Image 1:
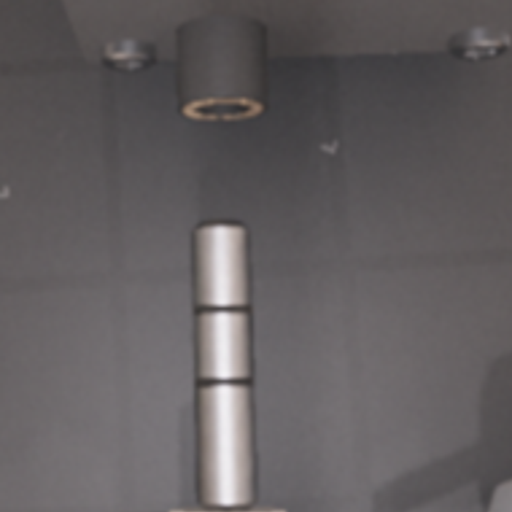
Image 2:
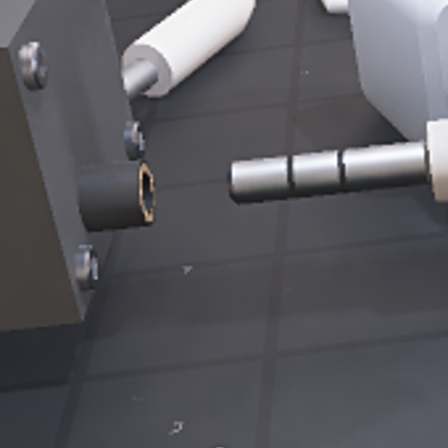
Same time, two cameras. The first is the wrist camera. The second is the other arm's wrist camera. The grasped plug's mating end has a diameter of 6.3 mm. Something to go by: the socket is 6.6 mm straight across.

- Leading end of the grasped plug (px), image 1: [220, 222]
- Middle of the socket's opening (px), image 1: [222, 109]
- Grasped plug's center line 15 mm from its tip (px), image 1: [223, 363]
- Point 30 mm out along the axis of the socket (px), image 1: [229, 386]
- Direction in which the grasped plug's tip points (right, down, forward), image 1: [-0.01, -0.98, 0.19]
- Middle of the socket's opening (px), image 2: [147, 192]
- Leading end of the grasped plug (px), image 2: [230, 184]
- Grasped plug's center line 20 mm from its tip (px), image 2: [364, 169]
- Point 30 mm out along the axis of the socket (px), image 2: [347, 170]
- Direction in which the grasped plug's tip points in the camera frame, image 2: [-0.99, 0.11, 0.07]
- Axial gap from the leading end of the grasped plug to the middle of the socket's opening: 13 mm
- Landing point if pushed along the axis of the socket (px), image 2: [146, 193]
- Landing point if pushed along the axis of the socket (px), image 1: [217, 108]

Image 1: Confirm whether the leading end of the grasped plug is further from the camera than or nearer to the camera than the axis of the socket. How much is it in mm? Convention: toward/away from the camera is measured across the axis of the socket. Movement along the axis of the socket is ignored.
0 mm
